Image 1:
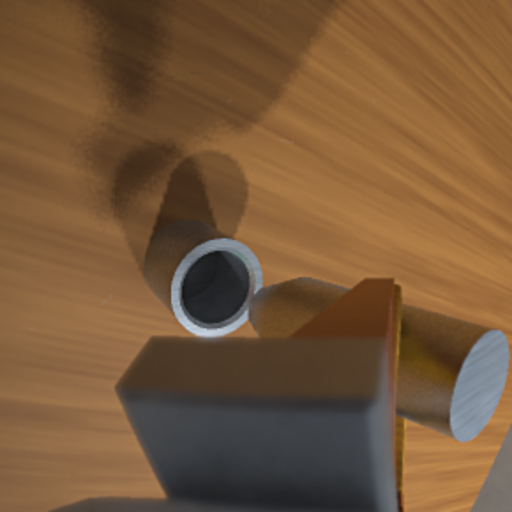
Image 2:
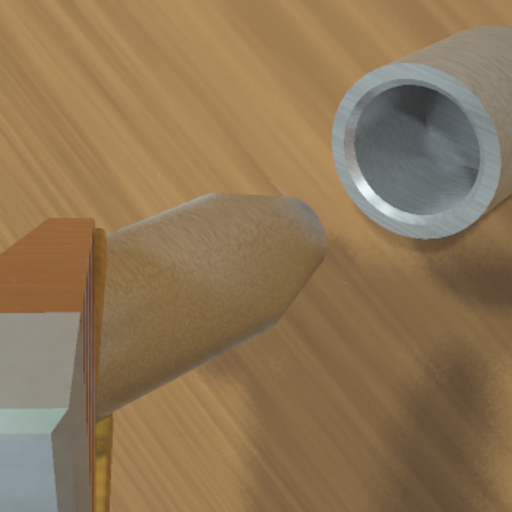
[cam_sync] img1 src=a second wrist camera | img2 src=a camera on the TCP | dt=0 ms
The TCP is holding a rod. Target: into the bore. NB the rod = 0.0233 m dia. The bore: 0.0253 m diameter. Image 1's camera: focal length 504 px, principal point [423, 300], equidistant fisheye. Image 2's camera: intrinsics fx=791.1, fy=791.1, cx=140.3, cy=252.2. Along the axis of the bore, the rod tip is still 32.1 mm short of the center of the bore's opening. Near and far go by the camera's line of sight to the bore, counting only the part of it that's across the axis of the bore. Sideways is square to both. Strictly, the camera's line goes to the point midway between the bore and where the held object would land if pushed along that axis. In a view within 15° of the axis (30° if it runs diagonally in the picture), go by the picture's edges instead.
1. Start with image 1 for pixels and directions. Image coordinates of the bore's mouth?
[218, 289]
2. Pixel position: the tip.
[266, 308]
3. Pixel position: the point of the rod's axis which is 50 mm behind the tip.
[412, 362]
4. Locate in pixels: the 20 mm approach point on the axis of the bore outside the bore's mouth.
[245, 309]
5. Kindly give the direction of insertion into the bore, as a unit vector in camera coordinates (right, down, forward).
[-0.71, -0.32, 0.63]
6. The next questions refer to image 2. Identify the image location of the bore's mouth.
[409, 154]
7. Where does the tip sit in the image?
[298, 233]
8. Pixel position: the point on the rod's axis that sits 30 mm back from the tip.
[150, 301]
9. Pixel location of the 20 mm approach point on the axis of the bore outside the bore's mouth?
[349, 189]
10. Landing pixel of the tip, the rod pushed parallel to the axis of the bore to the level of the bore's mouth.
[399, 172]
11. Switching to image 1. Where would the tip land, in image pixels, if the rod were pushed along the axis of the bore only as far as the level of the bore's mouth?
[219, 276]
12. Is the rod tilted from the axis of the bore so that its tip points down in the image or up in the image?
down
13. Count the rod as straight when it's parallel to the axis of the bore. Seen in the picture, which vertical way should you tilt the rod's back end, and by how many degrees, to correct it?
Down, 3°
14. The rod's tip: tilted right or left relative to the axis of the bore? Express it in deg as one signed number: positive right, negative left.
-9
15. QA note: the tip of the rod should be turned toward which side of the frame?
Right
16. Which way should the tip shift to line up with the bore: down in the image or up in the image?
down
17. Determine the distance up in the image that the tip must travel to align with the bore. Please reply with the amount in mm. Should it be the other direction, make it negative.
-4.2
